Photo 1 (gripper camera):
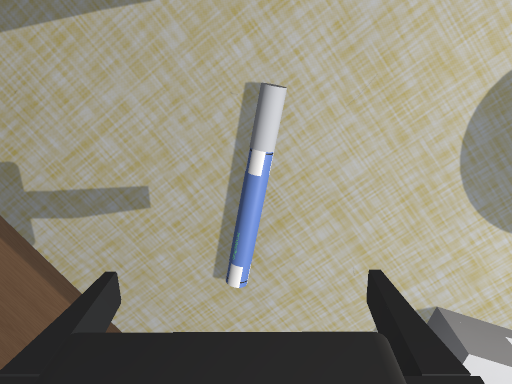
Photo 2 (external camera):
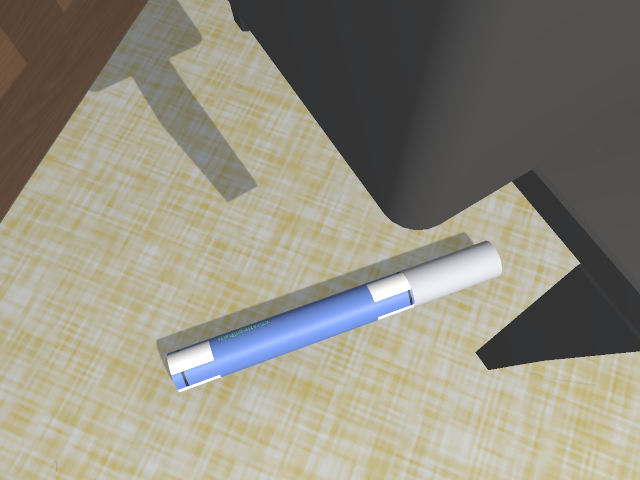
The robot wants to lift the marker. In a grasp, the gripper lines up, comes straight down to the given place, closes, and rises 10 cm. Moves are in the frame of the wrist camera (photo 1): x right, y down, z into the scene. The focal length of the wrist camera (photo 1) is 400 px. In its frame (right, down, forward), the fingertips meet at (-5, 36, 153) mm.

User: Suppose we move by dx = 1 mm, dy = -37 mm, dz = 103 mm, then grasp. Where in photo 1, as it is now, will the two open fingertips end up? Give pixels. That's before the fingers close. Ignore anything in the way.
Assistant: (174, 191) and (323, 189)

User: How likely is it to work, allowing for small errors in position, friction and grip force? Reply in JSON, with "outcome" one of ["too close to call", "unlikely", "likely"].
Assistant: {"outcome": "unlikely"}
